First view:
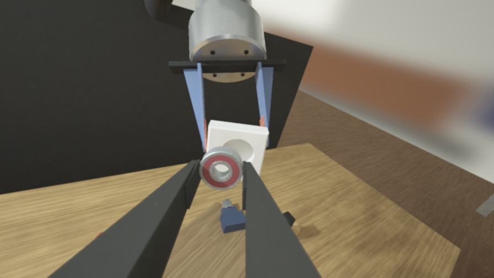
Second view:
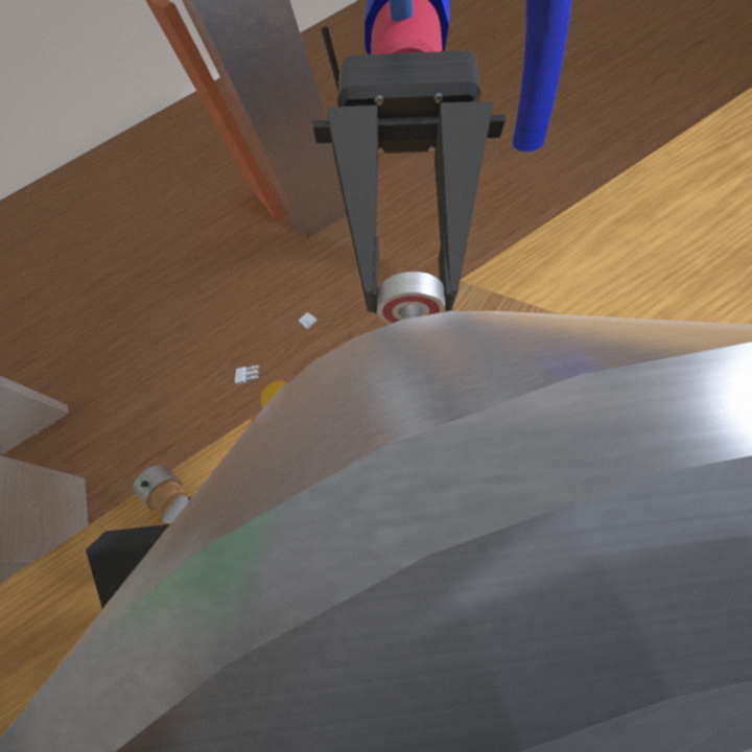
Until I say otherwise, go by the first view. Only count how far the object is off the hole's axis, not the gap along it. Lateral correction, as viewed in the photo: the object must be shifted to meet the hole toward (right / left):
Right
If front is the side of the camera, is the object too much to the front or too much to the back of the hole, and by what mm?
Too much to the front, 6.6 mm.
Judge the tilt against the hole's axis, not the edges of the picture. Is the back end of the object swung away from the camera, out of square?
No
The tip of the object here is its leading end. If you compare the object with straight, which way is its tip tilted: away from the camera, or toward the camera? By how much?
Away from the camera, 4 degrees
